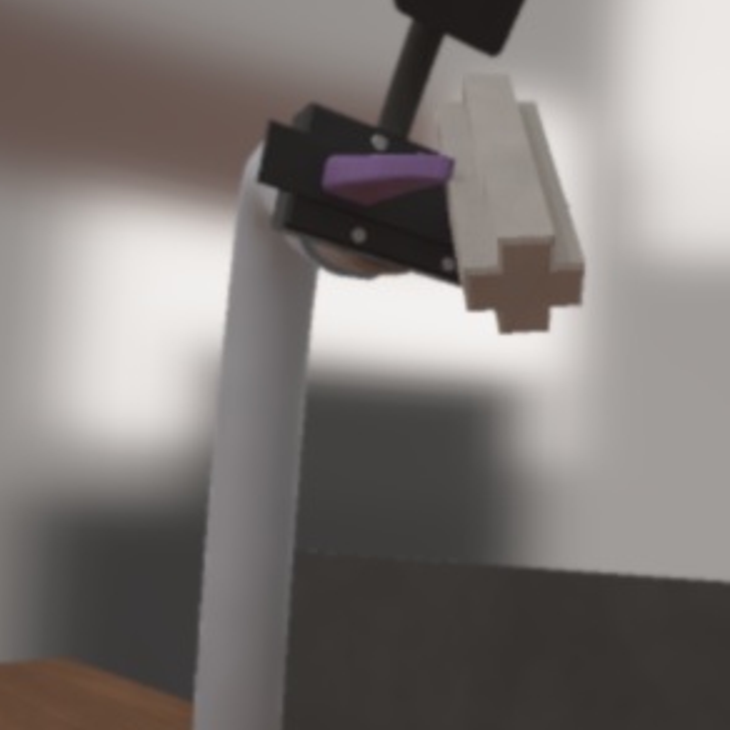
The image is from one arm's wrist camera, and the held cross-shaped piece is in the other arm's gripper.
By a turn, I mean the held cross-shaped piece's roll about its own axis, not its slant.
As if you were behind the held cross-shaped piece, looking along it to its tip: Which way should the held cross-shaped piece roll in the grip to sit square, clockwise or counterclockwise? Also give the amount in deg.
25° counterclockwise
